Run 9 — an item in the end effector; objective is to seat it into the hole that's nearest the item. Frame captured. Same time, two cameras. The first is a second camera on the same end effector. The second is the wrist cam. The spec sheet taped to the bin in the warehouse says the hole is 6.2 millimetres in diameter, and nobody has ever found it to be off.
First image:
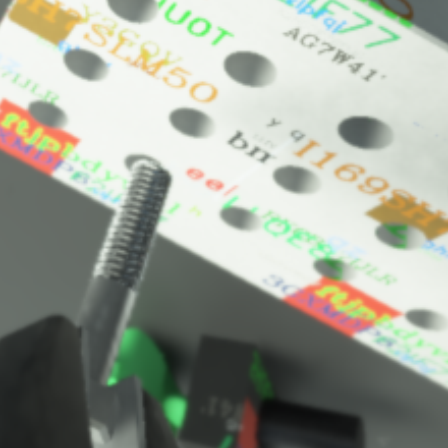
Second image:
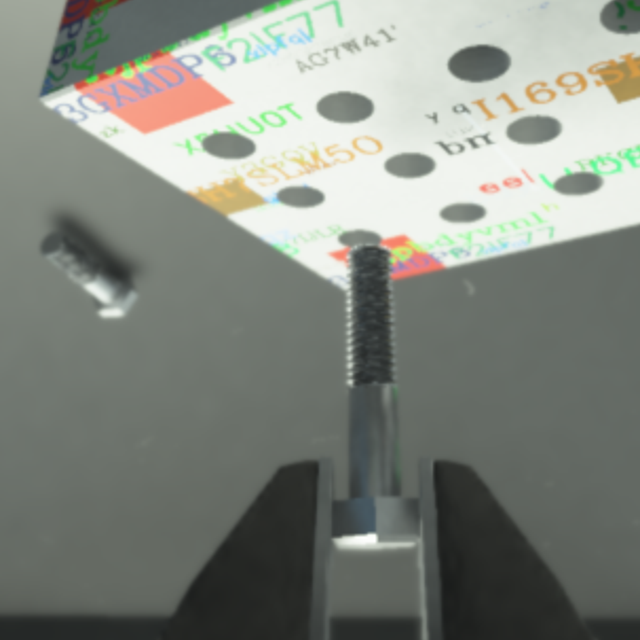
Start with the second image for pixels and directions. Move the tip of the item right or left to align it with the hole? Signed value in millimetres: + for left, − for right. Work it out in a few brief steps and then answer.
Tip at (369, 251), hole at (410, 165)
Gap along the axis ≈ 10.7 mm
Pushed straight in, it lands at (369, 163)
Its miss has a component of 40.2 px left
Scale that way ≈ 8.74 px/mm
Offset = 40.2 / 8.74 = 4.6 mm
=> -4.6

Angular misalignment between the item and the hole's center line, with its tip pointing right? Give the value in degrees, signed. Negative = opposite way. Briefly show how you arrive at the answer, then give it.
Tip at (369, 251)
20 mm back along its center line: (374, 456)
If it were straight, that would be at (368, 454)
The difference has a component of 5.8 px right
At about 10.71 px/mm, that's 5.8 / 10.71 = 0.5 mm
Its rear end leans asin(0.5 / 20) = 1° that way, so its tip points left
=> -1

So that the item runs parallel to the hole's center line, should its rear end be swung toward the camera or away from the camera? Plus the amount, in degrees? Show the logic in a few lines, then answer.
Tip at (369, 251)
20 mm back along its center line: (374, 456)
If it were straight, that would be at (368, 454)
The difference has a component of 2.7 px away from the camera
At about 2.41 px/mm, that's 2.7 / 2.41 = 1.1 mm
Its rear end leans asin(1.1 / 20) = 3° that way, so its tip points toward the camera
=> Toward, 3°
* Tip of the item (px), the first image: (153, 171)
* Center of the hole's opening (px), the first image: (192, 123)
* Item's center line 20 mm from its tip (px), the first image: (93, 346)
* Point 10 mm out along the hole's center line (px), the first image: (172, 191)
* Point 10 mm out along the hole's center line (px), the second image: (412, 247)
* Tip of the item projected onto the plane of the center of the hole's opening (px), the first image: (176, 98)

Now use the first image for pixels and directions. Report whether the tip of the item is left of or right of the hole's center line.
Left

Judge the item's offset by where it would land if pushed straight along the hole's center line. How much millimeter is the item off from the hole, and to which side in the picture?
2.7 mm to the left
